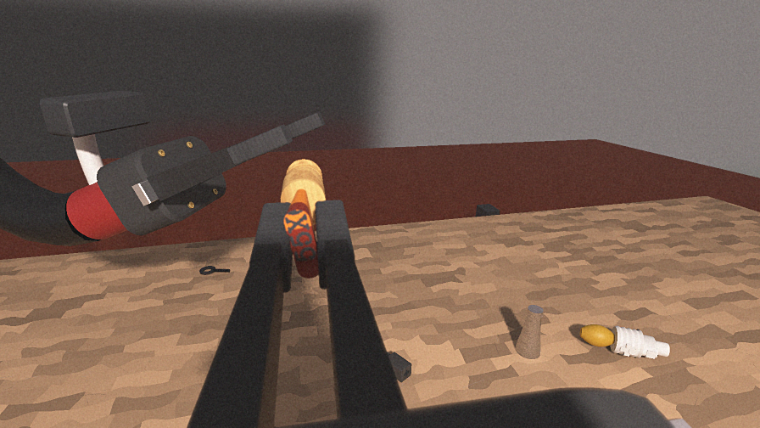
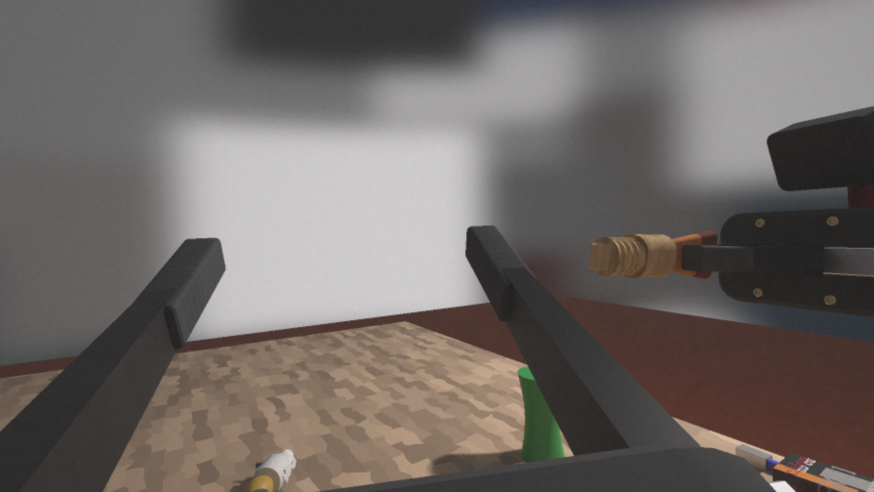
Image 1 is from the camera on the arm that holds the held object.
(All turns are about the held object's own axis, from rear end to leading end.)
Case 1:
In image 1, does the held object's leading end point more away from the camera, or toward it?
away
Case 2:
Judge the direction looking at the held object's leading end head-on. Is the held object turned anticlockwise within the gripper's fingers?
no
